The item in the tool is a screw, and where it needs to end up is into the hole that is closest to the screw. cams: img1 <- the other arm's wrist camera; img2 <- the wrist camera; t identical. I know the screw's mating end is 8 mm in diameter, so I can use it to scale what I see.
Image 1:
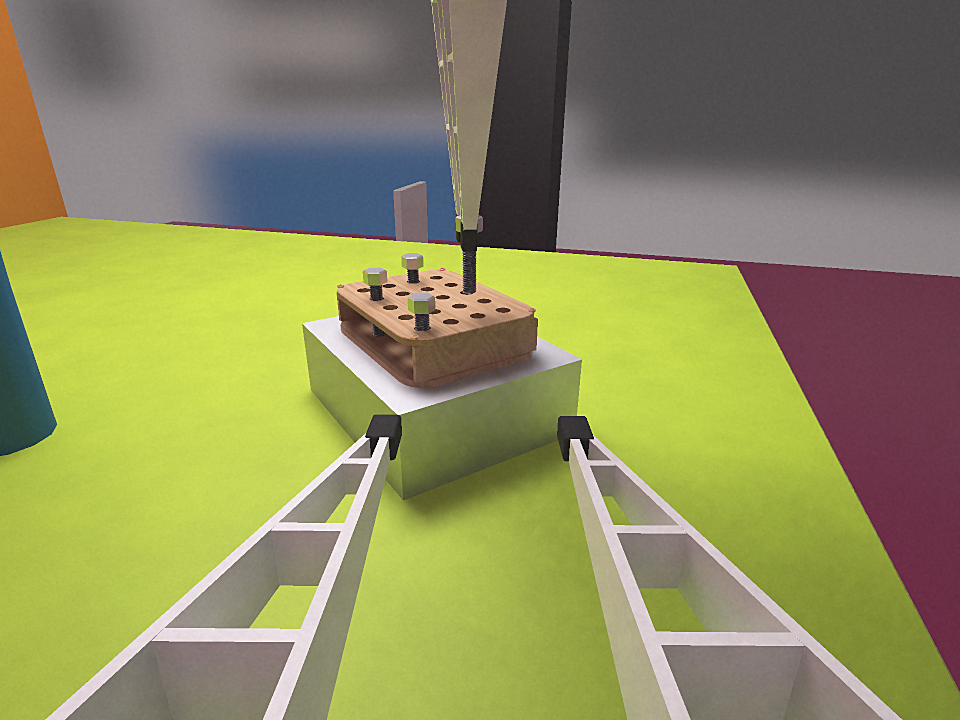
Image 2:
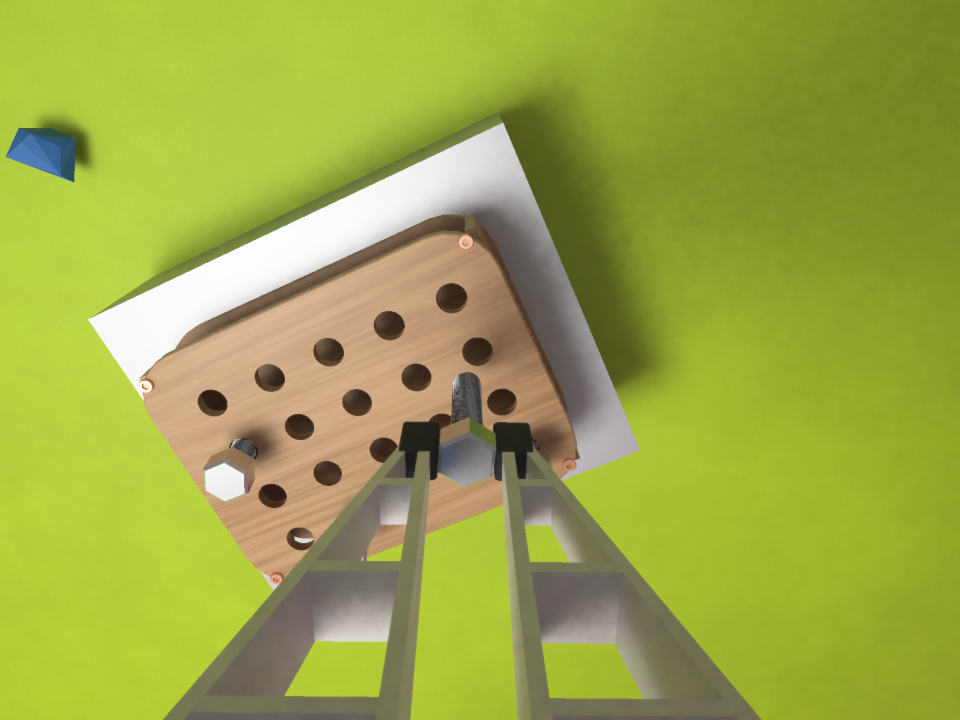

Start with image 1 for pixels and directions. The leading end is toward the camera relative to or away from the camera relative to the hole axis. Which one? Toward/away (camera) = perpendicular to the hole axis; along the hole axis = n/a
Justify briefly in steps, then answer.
Image 1: leading end at x=469, y=291, hole at x=477, y=315
Image 2: leading end at x=466, y=384, hole at x=477, y=351
Let g be the gap along the axis, d the offset away from image 1's camera, and s the offset to the right in image 1
s ≈ -4.8 mm
In image 1 it looks 13.4 mm out along the axis: 0.94 g + 0.34 d = 13.4
In image 2 it looks -3.2 mm across the axis (right is positive): -0.98 d + 0.18 s = -3.2
Solving: g = 13.4 mm, d = 2.4 mm
Final answer: away

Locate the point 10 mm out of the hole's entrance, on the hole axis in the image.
x=477, y=299

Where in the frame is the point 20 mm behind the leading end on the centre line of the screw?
x=469, y=256

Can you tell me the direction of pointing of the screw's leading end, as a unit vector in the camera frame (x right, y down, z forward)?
[-0.01, 0.91, 0.42]

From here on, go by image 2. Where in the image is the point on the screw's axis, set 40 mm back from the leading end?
x=466, y=458

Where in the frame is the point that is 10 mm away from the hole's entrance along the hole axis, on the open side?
x=477, y=365

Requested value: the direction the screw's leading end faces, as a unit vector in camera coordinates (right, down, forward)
[0.00, -0.37, 0.93]

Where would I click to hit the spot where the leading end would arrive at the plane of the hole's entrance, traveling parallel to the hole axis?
x=467, y=365

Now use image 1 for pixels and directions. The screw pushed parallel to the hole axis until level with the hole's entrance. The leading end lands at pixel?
x=469, y=314

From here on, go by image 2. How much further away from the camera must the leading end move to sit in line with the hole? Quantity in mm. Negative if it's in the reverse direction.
-4.3
